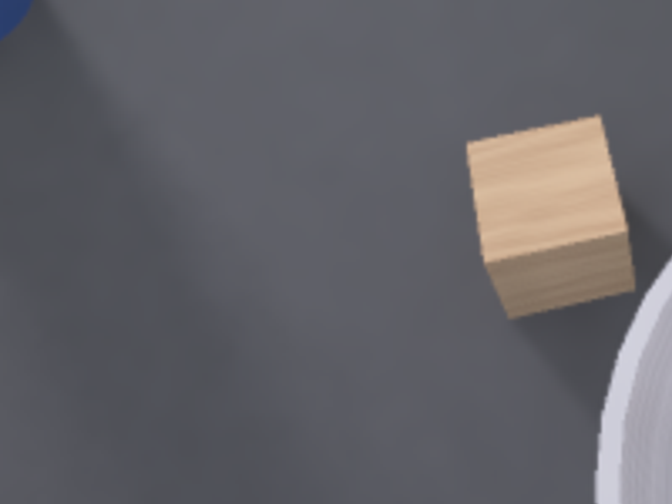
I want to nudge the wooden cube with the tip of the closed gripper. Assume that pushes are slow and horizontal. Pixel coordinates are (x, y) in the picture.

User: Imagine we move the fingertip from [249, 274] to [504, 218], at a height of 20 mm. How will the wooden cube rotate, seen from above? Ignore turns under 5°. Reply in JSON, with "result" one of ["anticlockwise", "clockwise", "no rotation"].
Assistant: {"result": "no rotation"}

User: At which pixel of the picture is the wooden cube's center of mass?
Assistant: [553, 218]

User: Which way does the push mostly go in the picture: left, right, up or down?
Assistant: right
